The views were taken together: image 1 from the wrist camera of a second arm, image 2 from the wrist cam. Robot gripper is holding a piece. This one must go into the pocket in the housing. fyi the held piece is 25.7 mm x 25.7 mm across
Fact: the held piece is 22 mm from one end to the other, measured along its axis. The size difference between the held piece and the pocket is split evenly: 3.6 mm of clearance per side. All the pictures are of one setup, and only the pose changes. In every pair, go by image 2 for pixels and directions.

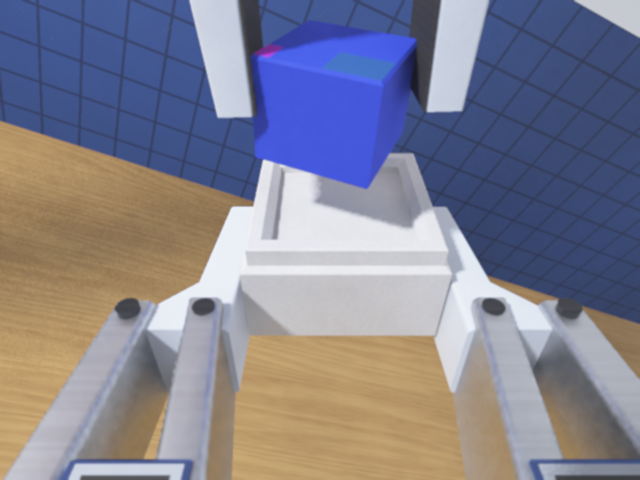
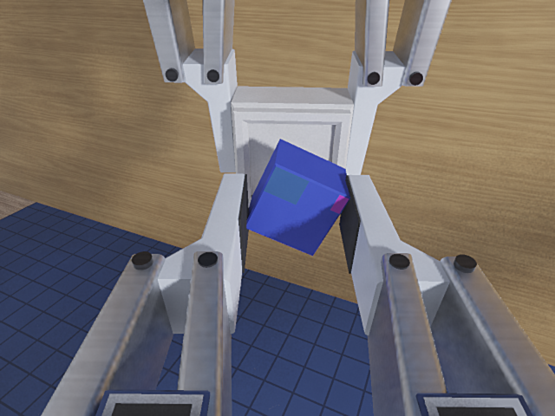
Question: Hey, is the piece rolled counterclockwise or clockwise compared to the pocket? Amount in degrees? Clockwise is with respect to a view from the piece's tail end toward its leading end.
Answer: Clockwise, 24 degrees
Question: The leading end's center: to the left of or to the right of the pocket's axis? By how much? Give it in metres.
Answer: Right, 0.003 m
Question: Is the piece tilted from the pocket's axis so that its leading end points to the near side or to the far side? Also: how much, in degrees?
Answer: Far side, 4 degrees
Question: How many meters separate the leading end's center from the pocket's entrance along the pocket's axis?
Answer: 0.013 m

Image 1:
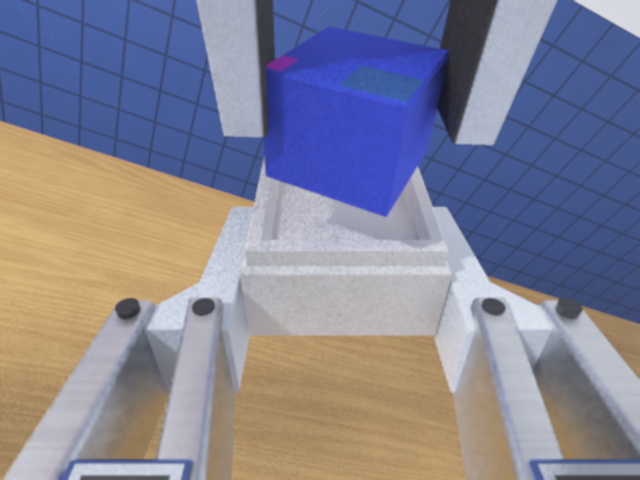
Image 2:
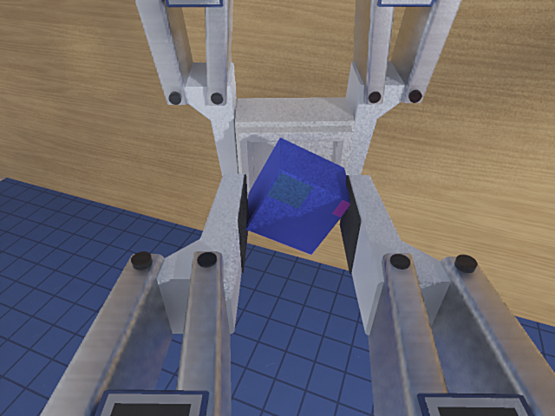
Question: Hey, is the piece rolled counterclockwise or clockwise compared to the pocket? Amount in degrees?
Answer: Clockwise, 27 degrees
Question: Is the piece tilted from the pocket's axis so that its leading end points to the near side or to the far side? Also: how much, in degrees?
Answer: Far side, 5 degrees
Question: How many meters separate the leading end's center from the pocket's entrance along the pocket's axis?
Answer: 0.013 m

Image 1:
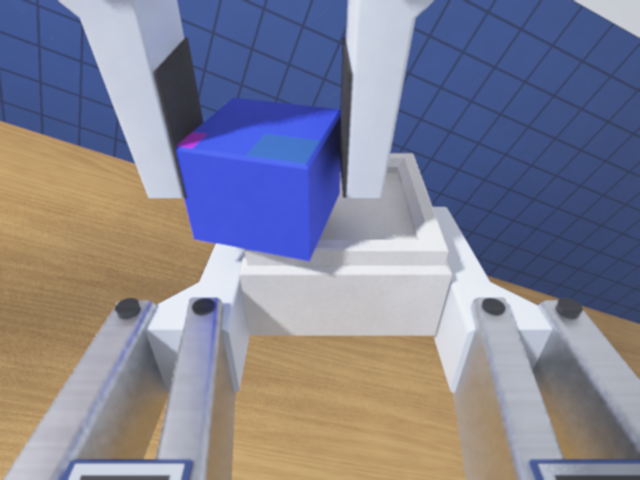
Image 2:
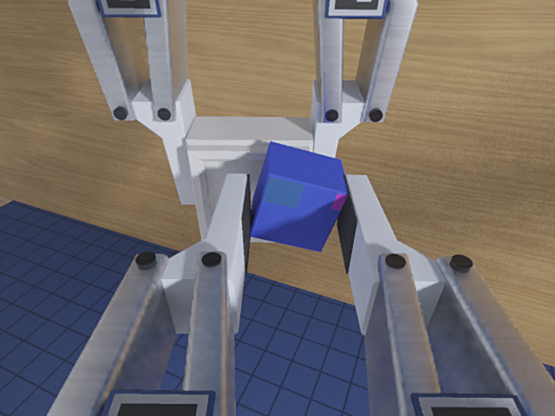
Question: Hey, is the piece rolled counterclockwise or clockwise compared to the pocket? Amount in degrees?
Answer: Clockwise, 16 degrees
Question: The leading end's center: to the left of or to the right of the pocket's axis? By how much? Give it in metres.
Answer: Right, 0.016 m
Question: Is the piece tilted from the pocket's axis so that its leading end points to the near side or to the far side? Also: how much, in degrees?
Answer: 0 degrees
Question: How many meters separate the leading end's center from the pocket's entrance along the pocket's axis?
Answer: 0.000 m

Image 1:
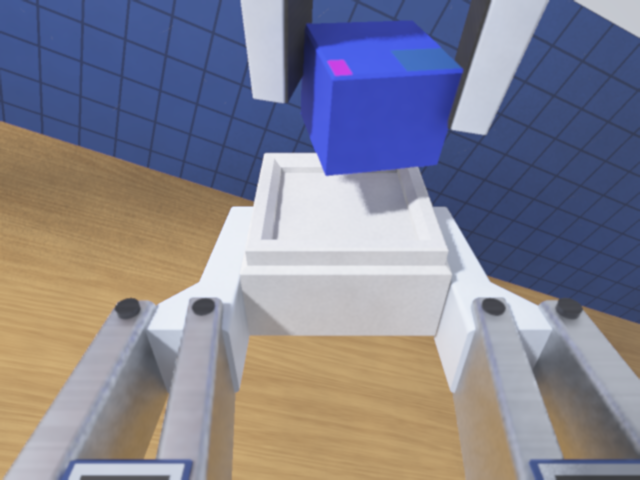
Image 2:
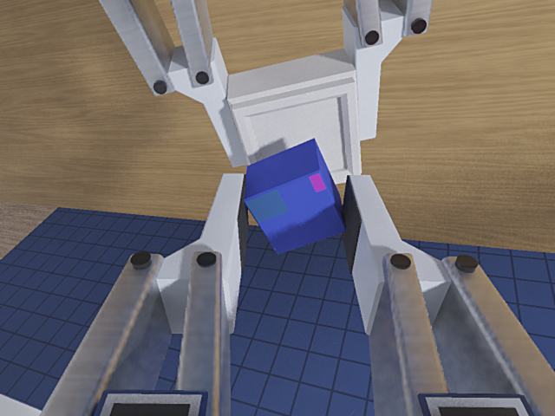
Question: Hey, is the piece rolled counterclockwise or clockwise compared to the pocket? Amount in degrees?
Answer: Counterclockwise, 13 degrees
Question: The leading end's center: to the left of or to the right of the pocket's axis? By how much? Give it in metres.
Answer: Left, 0.005 m
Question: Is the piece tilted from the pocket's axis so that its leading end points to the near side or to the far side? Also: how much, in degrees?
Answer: Far side, 7 degrees
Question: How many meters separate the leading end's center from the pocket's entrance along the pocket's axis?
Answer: 0.012 m
